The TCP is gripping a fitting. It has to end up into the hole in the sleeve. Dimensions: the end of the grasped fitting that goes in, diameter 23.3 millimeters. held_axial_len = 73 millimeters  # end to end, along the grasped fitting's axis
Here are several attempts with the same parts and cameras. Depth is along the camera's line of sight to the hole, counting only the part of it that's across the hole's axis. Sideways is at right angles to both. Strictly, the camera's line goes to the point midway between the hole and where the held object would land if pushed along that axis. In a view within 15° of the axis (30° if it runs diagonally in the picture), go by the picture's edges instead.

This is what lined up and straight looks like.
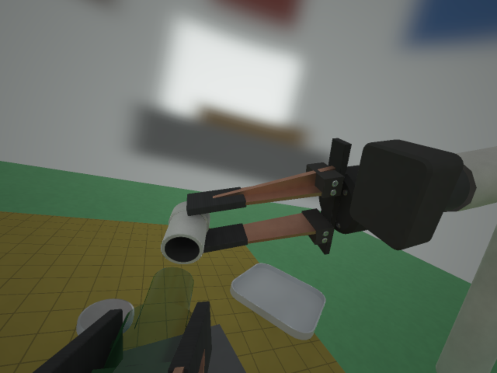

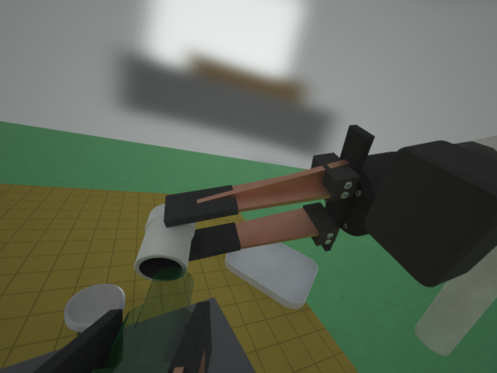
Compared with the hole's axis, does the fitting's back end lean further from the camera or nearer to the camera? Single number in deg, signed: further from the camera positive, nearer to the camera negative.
-10

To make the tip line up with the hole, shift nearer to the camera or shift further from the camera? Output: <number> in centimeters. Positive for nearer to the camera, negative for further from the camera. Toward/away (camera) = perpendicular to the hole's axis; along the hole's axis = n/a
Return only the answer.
0.57

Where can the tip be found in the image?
(173,280)

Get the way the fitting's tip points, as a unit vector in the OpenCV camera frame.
[-0.07, -0.47, 0.88]

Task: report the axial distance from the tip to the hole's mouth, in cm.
0.29

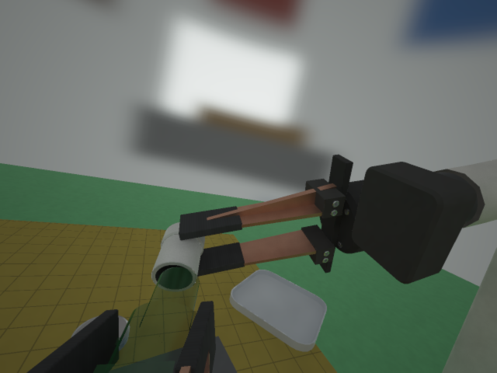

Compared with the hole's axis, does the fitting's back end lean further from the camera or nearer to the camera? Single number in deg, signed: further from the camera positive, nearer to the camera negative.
-1

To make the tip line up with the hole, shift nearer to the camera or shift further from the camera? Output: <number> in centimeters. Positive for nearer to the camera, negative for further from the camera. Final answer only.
-1.09

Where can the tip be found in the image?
(179,280)

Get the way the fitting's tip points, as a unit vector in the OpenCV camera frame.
[-0.03, -0.45, 0.89]

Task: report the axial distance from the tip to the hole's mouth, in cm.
0.99

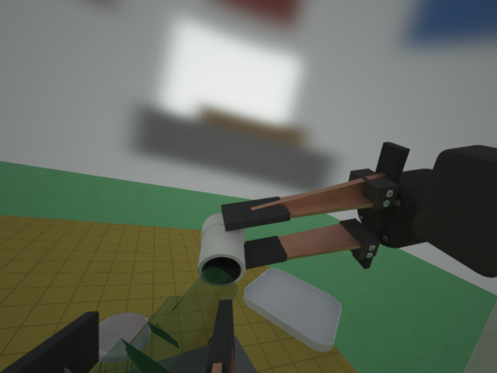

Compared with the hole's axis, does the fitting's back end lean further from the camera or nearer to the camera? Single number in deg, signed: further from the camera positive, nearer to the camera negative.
4

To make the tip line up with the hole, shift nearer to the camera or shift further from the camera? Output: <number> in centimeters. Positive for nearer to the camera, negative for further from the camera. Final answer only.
0.19

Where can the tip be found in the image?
(220,281)

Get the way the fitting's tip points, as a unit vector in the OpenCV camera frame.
[0.43, -0.44, 0.79]

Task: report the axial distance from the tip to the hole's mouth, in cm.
0.57

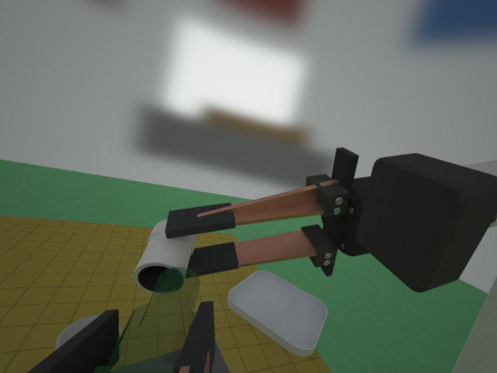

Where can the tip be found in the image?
(180,279)

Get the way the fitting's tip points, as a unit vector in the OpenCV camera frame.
[-0.01, -0.47, 0.88]

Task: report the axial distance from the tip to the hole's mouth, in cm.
0.07

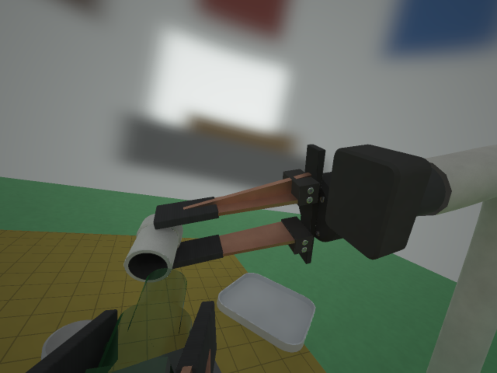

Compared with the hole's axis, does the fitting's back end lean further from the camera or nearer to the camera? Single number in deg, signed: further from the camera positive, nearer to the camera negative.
0

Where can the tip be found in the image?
(167,281)

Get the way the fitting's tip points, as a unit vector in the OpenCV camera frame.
[-0.12, -0.44, 0.89]

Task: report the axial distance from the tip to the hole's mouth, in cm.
1.30

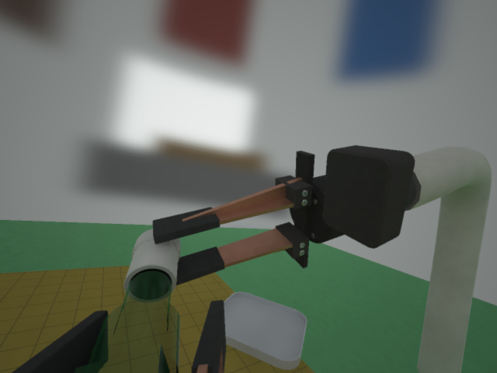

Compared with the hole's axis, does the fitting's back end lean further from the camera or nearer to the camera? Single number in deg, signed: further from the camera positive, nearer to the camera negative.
0

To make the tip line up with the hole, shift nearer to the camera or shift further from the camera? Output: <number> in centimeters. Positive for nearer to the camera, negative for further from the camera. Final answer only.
0.01

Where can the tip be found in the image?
(150,286)

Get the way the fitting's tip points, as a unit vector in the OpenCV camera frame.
[-0.27, -0.35, 0.90]

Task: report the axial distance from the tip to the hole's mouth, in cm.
0.13

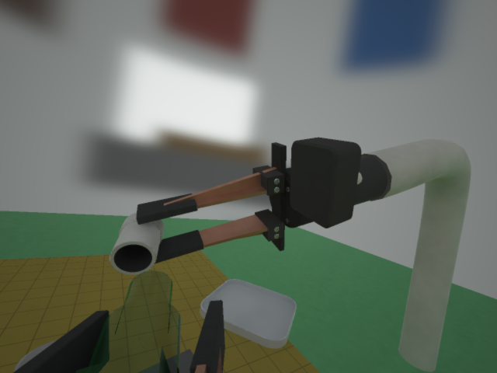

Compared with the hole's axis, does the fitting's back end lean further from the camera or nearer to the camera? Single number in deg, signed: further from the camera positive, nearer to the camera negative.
0

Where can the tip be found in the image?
(151,285)

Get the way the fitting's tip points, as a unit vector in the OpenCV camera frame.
[-0.25, -0.37, 0.89]

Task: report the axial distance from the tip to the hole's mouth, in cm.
2.68
